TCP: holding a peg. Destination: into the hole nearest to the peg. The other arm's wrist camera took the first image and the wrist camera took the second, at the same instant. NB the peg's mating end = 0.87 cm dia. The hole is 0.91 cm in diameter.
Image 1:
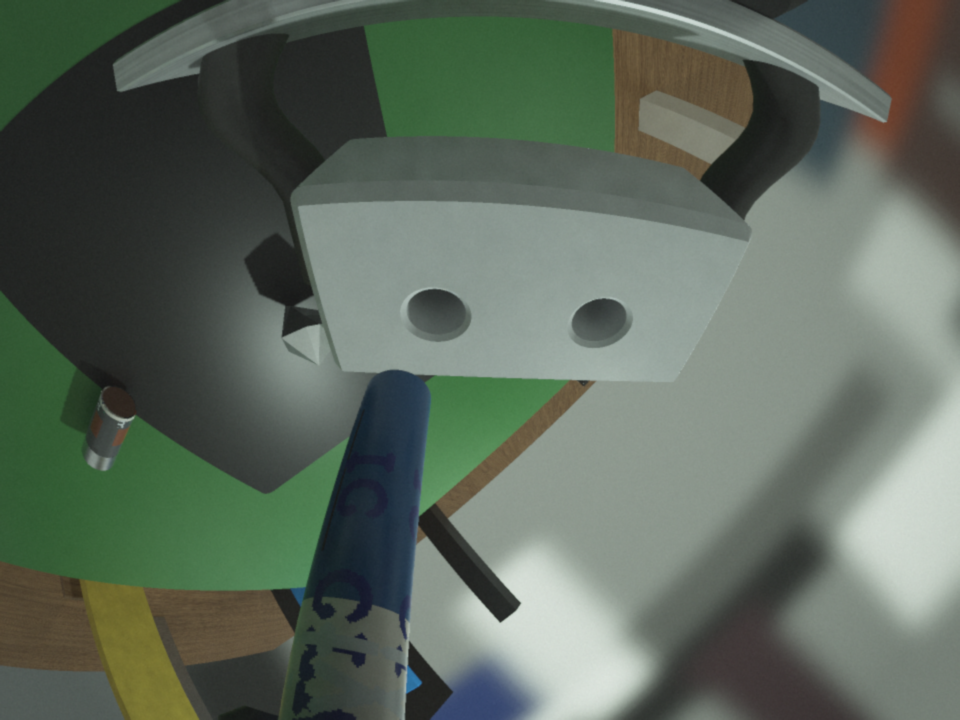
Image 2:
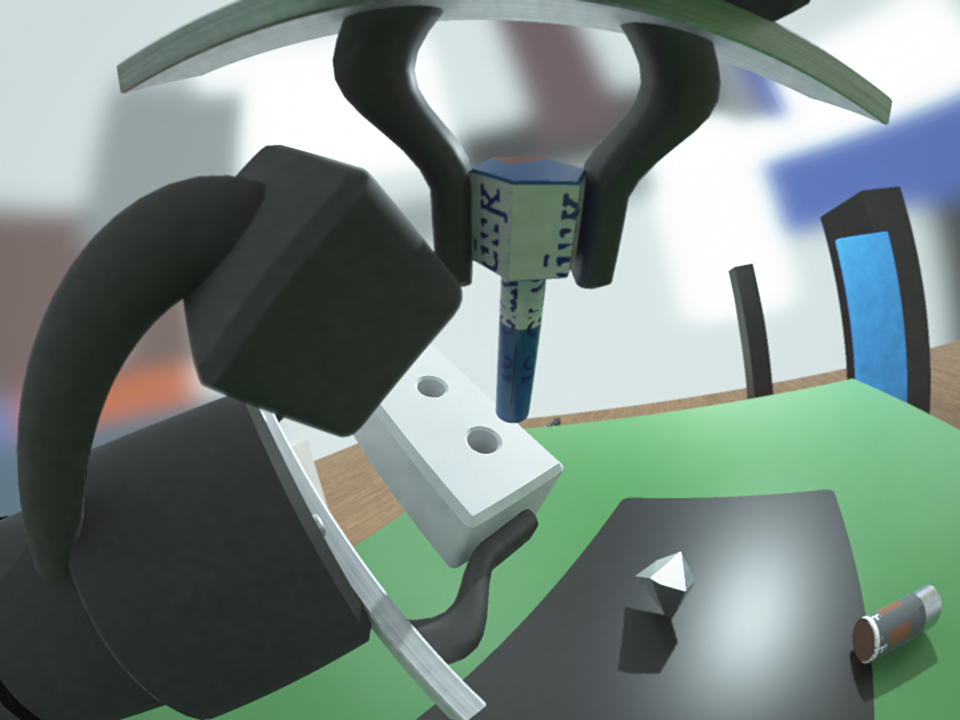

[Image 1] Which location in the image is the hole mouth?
(435, 316)

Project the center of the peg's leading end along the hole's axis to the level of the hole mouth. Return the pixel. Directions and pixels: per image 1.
(411, 328)

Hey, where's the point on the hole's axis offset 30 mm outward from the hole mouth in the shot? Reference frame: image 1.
(413, 512)

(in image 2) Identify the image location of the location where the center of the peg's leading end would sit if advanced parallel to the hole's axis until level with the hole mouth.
(499, 445)

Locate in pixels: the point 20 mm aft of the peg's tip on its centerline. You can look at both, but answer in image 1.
(371, 520)

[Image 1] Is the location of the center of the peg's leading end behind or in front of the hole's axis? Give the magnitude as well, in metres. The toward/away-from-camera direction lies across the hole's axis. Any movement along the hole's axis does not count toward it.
Behind, 0.003 m

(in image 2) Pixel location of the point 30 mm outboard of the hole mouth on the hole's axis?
(513, 350)

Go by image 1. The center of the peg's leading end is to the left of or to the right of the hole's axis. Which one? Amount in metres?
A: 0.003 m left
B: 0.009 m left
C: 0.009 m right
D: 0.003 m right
A

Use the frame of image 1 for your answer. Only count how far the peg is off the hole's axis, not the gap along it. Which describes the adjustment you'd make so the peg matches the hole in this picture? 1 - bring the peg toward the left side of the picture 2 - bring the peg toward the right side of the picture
2

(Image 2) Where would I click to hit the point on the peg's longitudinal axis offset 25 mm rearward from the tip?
(519, 335)

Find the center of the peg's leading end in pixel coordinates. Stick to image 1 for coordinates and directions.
(399, 394)

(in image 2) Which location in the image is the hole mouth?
(483, 439)

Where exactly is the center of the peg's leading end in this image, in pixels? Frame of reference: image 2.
(512, 411)

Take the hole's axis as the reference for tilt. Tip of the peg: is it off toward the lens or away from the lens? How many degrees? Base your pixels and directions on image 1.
Away from the lens, 16°
